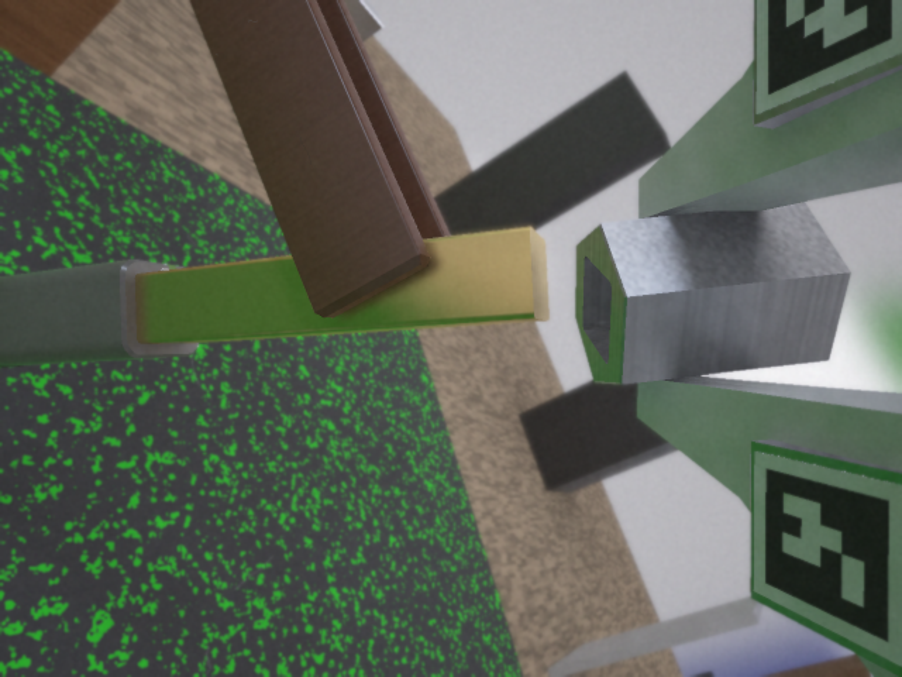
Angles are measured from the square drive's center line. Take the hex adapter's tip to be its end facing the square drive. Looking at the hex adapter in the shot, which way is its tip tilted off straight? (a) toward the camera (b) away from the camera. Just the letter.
a

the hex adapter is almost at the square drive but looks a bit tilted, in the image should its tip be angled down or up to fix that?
its tip should be angled up.

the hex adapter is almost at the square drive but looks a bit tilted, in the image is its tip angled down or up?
its tip is angled down.

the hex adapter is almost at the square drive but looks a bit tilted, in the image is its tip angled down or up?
its tip is angled down.

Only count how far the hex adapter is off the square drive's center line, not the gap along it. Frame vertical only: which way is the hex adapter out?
Toward the bottom

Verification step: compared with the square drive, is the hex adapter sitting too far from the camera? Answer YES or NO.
YES

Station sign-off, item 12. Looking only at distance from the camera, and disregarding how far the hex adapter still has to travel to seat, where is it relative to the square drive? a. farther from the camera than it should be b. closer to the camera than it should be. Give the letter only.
a

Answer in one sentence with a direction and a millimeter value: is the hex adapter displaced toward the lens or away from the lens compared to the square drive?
It is displaced 6 mm away from the lens.
